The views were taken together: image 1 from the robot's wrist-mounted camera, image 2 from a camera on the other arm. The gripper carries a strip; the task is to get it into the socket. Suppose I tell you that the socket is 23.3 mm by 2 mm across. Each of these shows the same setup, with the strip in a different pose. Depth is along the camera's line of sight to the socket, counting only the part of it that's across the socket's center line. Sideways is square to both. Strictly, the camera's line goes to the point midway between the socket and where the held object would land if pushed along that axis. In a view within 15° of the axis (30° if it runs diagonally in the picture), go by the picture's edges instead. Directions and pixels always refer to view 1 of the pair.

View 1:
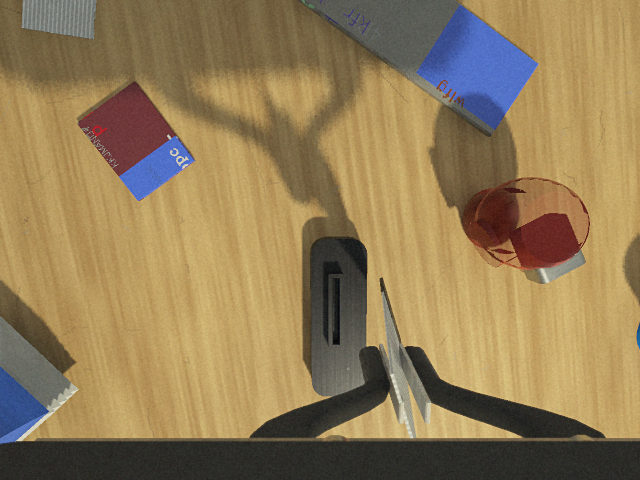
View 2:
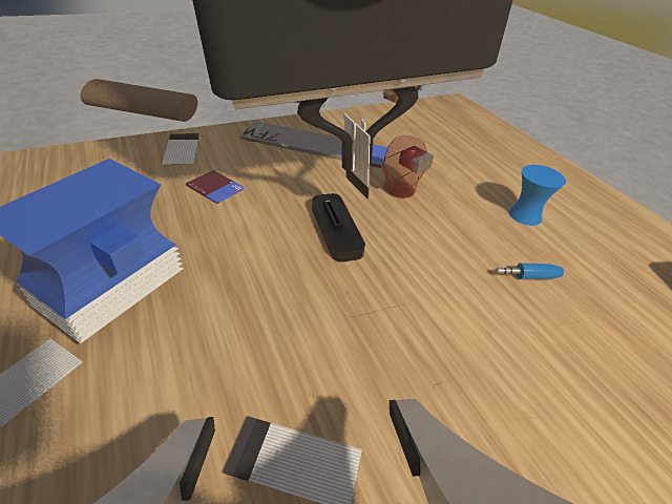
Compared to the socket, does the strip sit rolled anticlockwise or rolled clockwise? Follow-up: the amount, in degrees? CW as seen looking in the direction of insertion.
18° anticlockwise
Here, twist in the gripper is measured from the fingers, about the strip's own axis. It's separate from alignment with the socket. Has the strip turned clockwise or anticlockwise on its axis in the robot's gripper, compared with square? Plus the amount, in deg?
18° anticlockwise
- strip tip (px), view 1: [390, 309]

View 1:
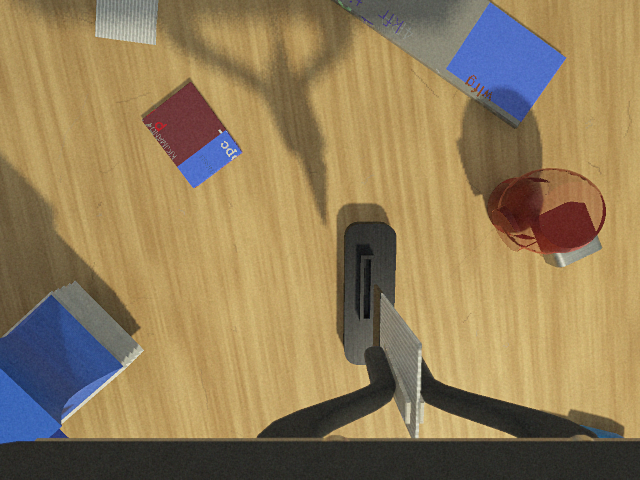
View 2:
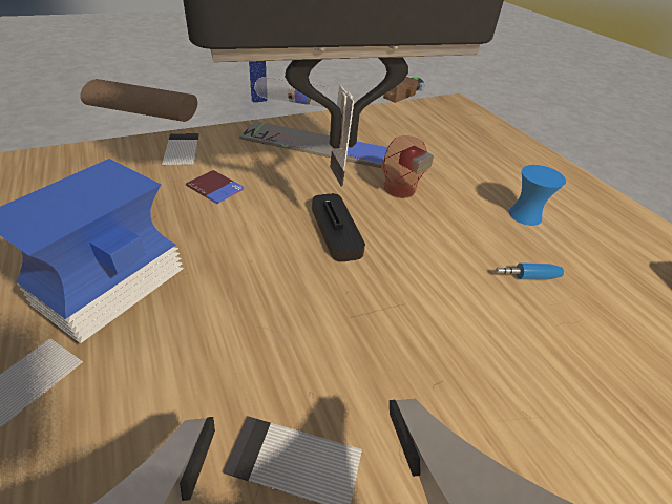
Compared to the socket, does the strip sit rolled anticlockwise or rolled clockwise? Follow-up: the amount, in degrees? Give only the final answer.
0°
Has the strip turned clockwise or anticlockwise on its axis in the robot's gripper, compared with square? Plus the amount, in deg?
0°
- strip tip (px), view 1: [374, 318]

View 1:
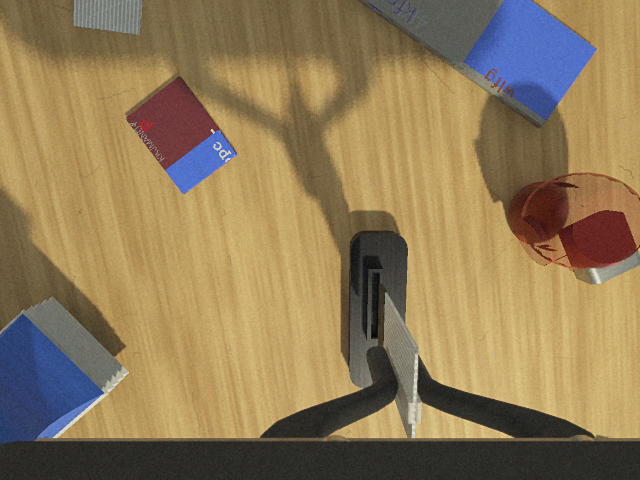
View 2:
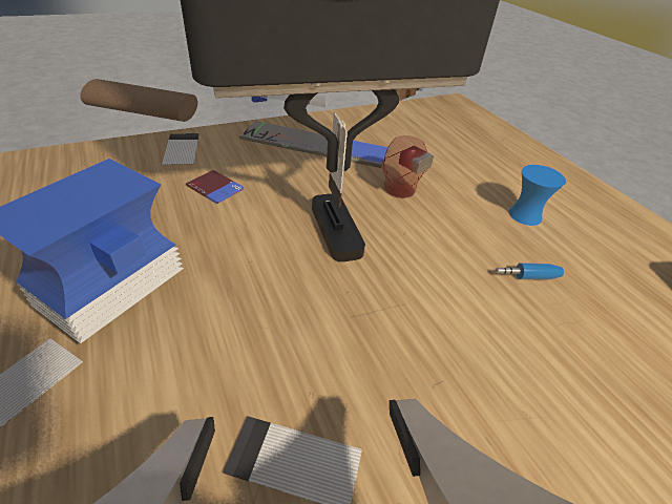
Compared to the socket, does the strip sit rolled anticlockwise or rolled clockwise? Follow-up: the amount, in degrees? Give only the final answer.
0°
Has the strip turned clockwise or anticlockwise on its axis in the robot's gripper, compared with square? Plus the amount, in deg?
0°
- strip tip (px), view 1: [380, 317]

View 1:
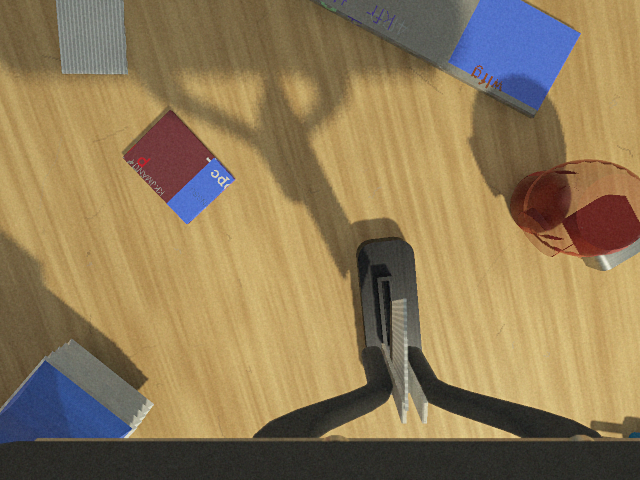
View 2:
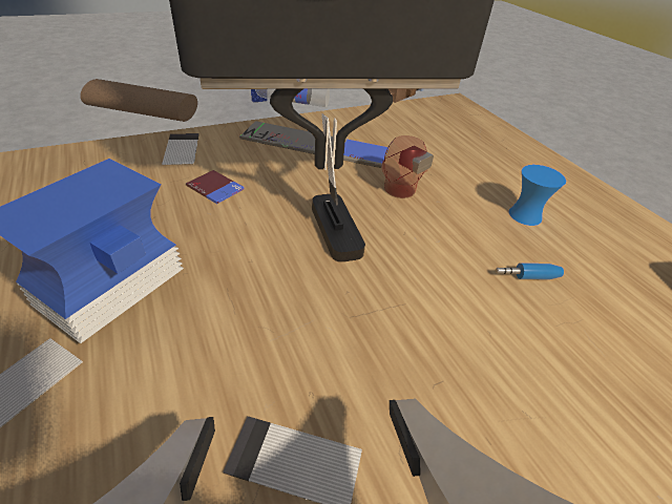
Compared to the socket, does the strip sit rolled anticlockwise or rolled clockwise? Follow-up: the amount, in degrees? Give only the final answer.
7° clockwise
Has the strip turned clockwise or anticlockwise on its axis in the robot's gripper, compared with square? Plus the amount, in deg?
1° clockwise
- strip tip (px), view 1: [391, 336]
